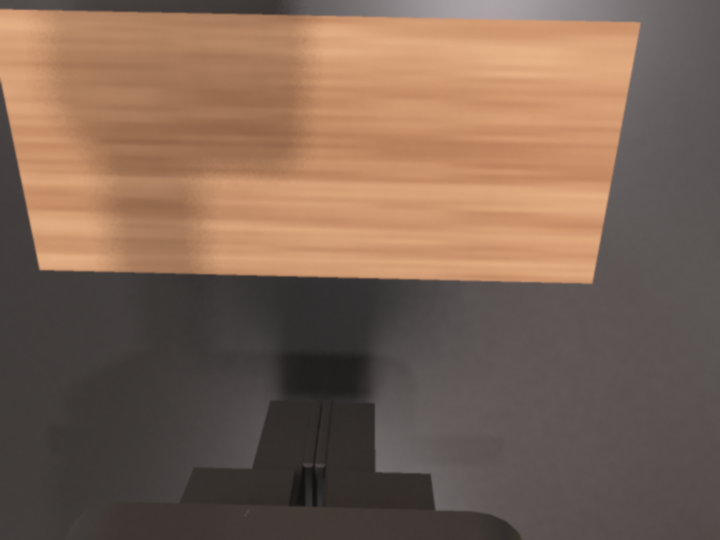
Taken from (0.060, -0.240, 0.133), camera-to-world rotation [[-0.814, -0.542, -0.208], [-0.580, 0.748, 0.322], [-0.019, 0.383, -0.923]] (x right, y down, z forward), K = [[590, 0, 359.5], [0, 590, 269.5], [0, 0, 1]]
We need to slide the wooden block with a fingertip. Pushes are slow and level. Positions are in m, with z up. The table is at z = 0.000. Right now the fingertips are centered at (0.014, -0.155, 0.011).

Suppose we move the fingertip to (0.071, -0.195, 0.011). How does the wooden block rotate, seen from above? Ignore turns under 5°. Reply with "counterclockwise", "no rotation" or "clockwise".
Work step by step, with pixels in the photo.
The push goes from (323, 436) to (207, 182).
In the photo, it goes mostly up.
The center of mass is at (319, 142).
The push's line passes left of the center of mass.
Pushing up, left of the center of mass, turns it clockwise.
Answer: clockwise
